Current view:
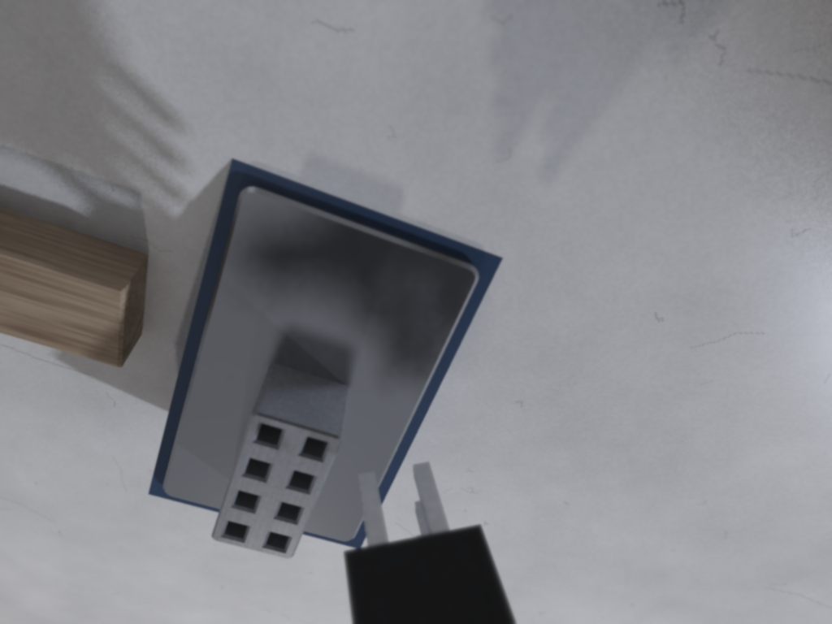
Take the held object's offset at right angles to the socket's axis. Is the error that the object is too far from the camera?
No

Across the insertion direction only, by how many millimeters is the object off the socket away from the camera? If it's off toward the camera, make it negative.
-8.9 mm

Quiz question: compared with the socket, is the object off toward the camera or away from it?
Toward it

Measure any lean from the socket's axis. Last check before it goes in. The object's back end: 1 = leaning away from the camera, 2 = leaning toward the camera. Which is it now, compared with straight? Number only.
1

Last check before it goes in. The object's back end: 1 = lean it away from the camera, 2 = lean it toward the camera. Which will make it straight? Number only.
2

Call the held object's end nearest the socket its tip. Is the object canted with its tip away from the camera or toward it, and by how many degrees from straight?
Tip toward the camera, 3°

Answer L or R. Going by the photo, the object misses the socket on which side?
R

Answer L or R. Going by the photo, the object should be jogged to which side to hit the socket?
L

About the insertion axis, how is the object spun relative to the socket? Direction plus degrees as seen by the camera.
CCW 24°

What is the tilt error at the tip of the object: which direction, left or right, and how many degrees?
Left, 12°

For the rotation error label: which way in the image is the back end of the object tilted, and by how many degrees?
Right, 12°
